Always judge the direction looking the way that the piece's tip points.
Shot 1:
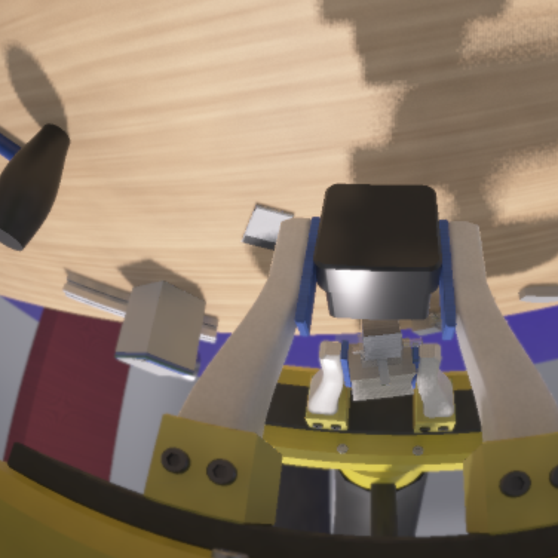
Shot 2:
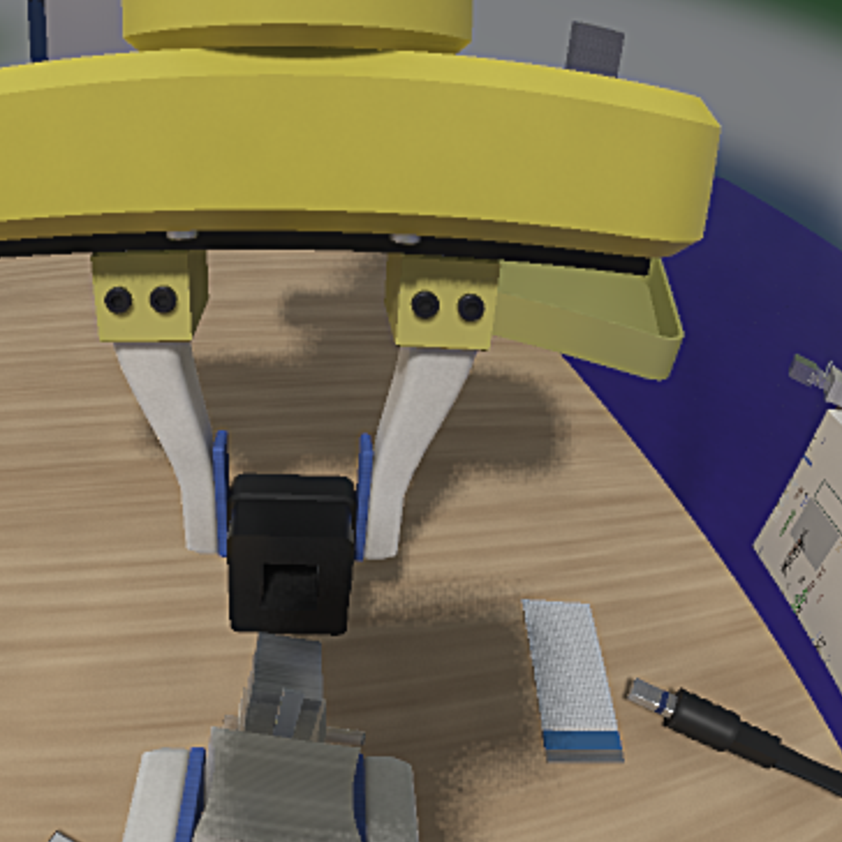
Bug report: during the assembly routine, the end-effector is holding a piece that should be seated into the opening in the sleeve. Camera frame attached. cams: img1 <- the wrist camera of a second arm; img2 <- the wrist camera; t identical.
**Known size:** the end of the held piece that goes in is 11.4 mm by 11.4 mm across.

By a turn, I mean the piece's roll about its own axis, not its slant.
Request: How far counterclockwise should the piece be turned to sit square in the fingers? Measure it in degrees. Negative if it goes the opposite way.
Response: 9
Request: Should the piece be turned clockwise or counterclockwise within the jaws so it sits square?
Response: counterclockwise
